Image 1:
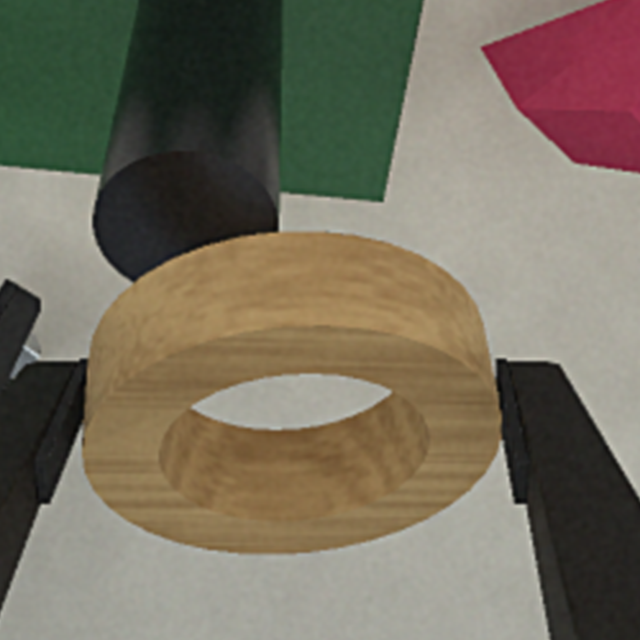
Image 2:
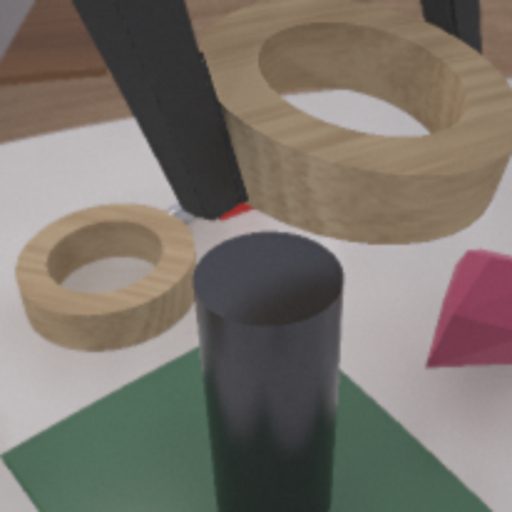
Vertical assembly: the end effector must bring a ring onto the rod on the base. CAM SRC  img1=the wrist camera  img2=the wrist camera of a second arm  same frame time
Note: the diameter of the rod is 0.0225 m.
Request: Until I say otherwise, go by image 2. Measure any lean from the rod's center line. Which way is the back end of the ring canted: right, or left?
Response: It's canted right.

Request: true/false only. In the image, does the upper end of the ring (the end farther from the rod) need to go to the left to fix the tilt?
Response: true

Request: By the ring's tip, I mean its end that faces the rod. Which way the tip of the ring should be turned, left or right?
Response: It should be turned to the right.

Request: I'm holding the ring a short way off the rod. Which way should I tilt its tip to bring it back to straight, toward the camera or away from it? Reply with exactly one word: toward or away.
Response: toward

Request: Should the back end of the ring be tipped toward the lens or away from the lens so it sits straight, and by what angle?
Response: Away from the lens, 5.0°

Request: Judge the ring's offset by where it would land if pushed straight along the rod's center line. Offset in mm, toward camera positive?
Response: -7 mm

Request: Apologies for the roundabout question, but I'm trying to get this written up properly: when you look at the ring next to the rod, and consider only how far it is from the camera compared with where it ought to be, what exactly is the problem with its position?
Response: It's too far from the camera

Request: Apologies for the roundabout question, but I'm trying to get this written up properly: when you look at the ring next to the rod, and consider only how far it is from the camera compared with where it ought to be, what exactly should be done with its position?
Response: Move it closer to the camera

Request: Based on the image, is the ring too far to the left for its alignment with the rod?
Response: No
